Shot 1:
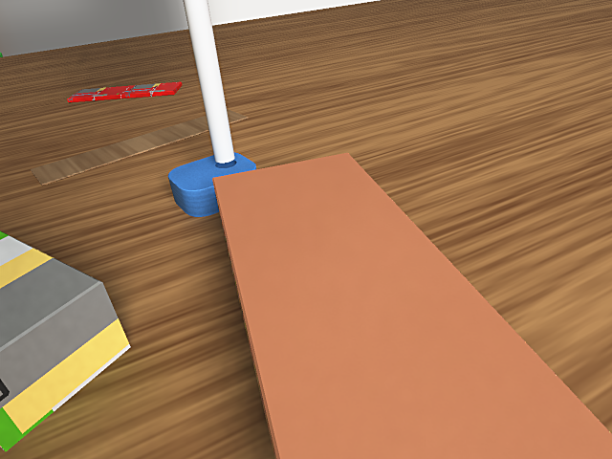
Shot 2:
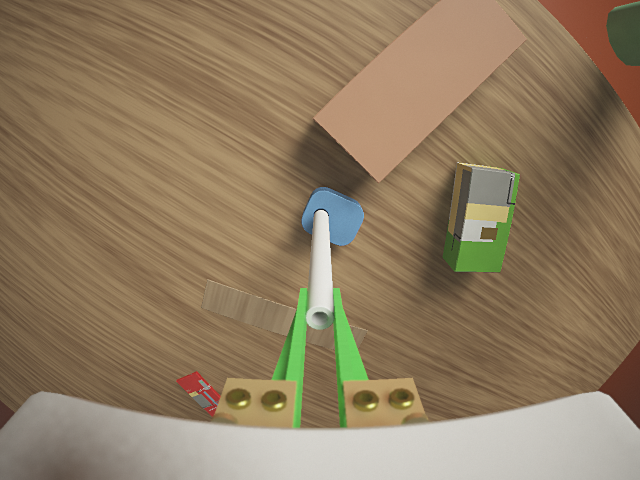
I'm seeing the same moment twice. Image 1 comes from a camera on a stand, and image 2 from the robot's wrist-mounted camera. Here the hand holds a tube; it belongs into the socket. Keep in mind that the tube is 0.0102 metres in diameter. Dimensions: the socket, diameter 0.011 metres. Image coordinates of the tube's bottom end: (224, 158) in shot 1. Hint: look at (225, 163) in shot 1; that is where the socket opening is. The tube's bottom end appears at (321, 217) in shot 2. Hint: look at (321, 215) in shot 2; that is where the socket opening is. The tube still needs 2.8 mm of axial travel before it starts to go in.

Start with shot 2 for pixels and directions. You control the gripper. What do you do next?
It's lined up and straight, so slide it straight in.
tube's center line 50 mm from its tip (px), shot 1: (206, 57)
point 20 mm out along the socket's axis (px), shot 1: (218, 126)
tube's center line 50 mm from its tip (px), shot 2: (320, 241)
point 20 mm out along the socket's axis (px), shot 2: (321, 224)
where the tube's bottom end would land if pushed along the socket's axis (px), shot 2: (321, 216)
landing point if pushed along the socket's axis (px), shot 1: (225, 163)
